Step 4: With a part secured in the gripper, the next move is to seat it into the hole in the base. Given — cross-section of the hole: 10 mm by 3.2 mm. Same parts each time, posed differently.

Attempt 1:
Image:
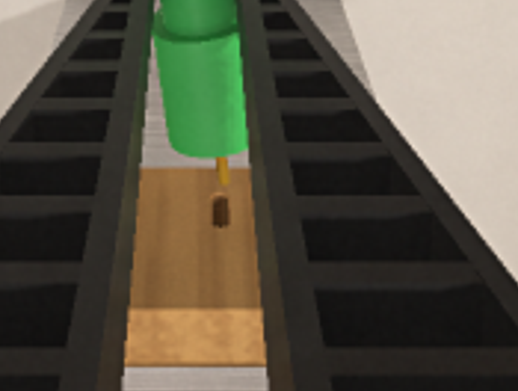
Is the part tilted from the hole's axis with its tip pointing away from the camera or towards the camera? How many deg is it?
0 degrees

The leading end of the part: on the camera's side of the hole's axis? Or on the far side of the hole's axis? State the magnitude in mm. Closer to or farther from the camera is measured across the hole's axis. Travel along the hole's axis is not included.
10.8 mm to the camera's side

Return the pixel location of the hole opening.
[220, 209]

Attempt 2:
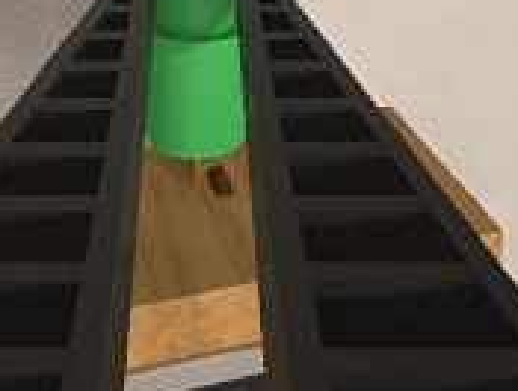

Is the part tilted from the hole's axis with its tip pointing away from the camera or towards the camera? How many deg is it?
1 degree towards

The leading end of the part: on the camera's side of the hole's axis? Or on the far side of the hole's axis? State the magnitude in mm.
1.8 mm to the far side

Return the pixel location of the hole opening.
[218, 179]

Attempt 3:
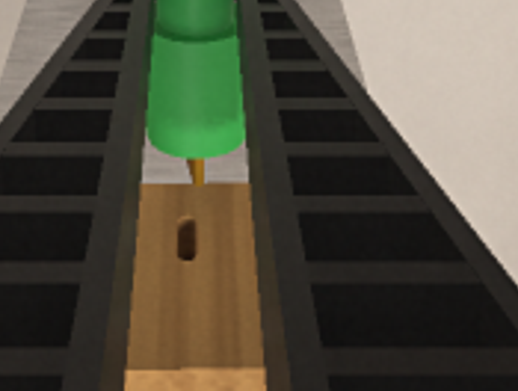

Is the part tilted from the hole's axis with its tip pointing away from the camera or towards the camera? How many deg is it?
5 degrees towards

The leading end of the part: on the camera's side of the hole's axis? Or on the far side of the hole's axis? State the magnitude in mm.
8.0 mm to the far side

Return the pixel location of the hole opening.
[187, 237]

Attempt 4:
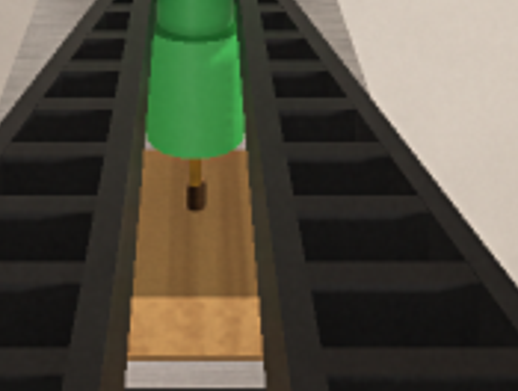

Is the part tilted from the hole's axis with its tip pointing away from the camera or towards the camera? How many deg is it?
0 degrees

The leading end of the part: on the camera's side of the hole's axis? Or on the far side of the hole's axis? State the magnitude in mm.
0.0 mm

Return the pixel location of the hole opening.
[195, 192]

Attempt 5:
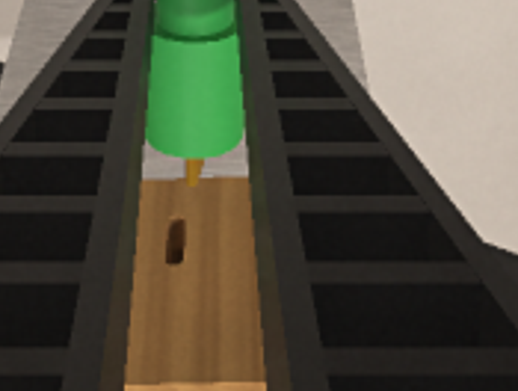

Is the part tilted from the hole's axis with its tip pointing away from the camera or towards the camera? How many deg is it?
14 degrees towards

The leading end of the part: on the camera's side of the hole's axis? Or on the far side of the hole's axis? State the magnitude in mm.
2.0 mm to the far side

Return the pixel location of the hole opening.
[175, 239]
